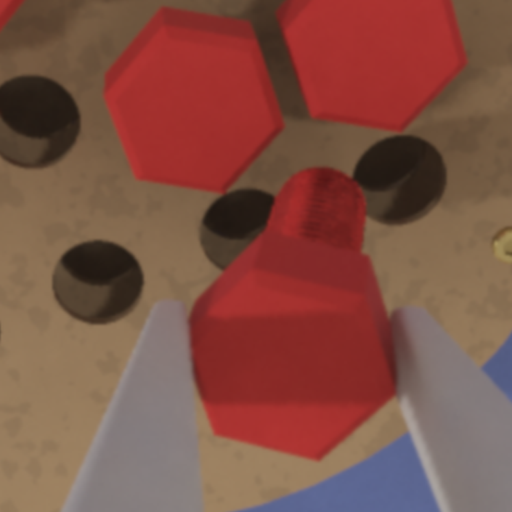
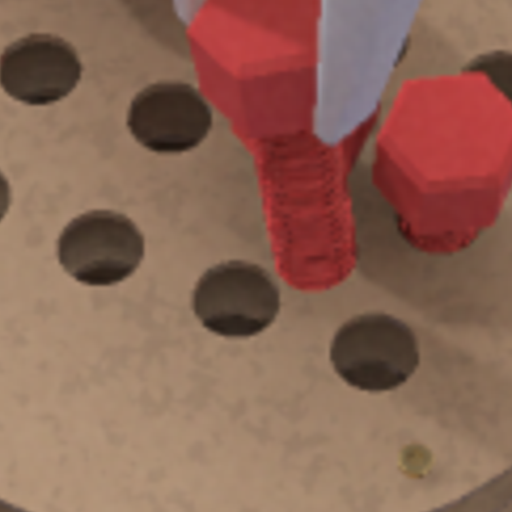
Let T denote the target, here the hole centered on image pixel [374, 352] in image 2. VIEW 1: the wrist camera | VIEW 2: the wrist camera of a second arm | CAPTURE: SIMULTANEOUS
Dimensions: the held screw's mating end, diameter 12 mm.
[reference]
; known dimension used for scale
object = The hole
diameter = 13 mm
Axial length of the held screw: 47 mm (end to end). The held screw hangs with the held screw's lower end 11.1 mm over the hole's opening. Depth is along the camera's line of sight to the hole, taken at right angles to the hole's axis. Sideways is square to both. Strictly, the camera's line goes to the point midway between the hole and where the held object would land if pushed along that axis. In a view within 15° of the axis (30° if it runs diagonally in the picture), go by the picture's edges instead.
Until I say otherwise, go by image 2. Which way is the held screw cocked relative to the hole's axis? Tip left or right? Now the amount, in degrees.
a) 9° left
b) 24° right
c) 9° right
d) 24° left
c
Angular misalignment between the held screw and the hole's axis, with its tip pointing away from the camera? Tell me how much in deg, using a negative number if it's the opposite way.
-8
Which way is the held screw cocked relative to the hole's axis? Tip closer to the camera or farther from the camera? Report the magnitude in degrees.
8° closer
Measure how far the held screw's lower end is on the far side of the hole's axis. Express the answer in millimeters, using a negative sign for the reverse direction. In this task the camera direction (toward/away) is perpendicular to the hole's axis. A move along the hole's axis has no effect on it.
+7.6
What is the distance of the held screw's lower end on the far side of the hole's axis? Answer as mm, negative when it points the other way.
+7.6
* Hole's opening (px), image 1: [399, 180]
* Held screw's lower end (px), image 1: [320, 208]
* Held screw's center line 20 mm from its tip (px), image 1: [308, 266]
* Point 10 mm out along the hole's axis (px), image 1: [413, 206]
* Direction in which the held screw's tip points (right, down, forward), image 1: [0.20, -0.41, 0.89]
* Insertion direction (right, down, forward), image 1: [-0.01, -0.42, 0.91]
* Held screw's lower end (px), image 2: [316, 260]
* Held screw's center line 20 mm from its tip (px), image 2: [299, 163]
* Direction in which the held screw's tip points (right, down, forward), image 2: [0.16, 0.44, 0.88]
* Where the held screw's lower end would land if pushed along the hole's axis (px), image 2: [314, 300]
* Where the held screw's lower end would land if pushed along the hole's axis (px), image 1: [310, 180]
